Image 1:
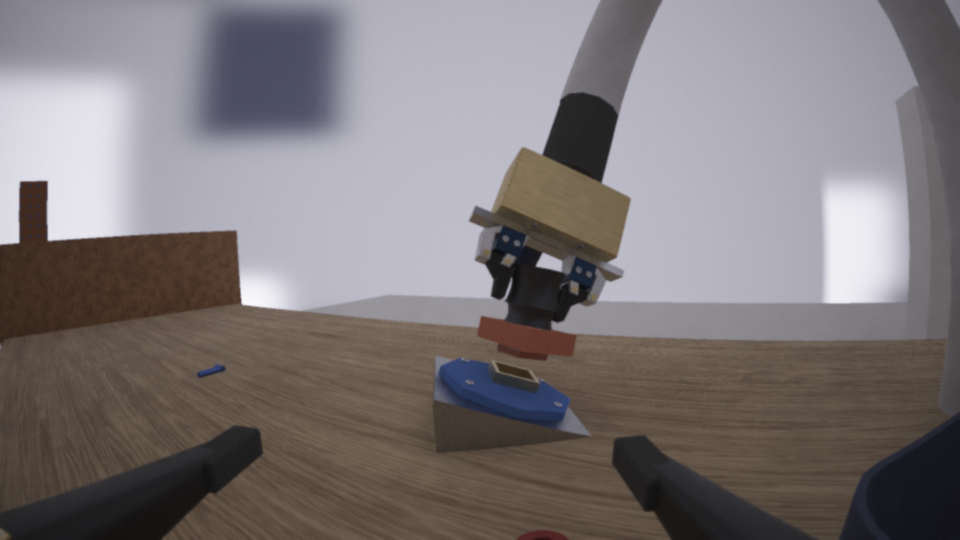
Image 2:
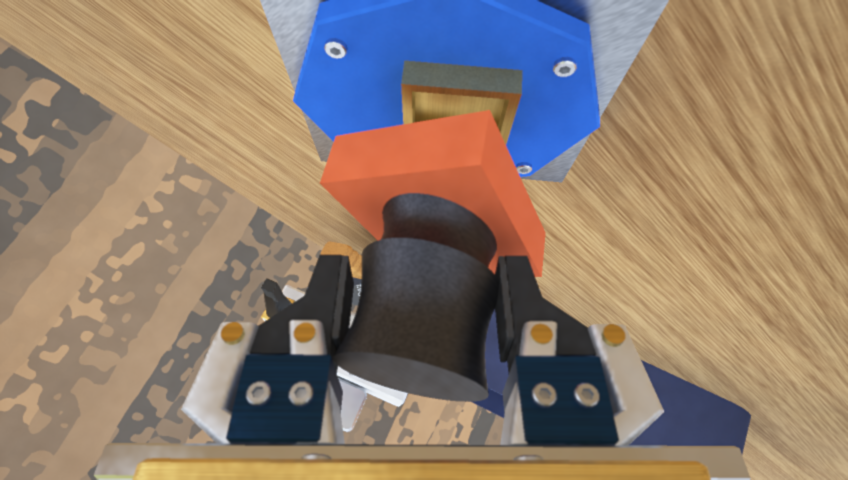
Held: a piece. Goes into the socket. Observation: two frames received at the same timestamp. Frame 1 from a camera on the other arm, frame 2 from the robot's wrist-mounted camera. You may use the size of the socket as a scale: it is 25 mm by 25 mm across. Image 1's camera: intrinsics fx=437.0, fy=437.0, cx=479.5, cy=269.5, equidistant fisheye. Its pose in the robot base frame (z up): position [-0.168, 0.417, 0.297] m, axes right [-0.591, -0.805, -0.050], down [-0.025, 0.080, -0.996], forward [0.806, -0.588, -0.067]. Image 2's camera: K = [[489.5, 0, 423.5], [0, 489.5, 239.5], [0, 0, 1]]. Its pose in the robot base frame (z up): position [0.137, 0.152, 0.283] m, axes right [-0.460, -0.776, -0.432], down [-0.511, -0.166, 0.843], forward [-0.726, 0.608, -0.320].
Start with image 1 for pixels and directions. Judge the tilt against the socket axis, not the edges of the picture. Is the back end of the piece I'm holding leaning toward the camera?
No.

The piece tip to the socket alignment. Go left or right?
Left

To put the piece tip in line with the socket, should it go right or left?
Left

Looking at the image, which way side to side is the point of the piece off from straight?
Right

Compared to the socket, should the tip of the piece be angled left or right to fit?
Left.

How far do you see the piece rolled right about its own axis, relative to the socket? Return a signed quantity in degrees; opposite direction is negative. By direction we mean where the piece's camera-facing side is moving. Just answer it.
26.3

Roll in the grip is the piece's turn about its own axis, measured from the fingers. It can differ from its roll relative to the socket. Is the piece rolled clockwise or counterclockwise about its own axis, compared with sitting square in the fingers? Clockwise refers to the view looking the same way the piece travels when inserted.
Counterclockwise

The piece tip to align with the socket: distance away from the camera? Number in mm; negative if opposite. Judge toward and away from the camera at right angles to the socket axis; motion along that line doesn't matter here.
4

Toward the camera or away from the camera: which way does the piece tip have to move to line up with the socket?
Away
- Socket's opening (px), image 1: (514, 371)
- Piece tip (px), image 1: (521, 355)
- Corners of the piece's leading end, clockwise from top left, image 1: (497, 350), (524, 353), (545, 360), (518, 358)
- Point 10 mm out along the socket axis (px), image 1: (519, 357)
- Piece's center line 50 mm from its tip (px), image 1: (536, 282)
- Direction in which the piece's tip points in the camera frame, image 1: [-0.19, 0.98, -0.06]
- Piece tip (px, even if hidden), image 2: (453, 169)
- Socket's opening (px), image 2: (457, 123)
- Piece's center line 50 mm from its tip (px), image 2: (418, 343)
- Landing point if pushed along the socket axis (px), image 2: (456, 131)
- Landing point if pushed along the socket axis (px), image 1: (515, 372)
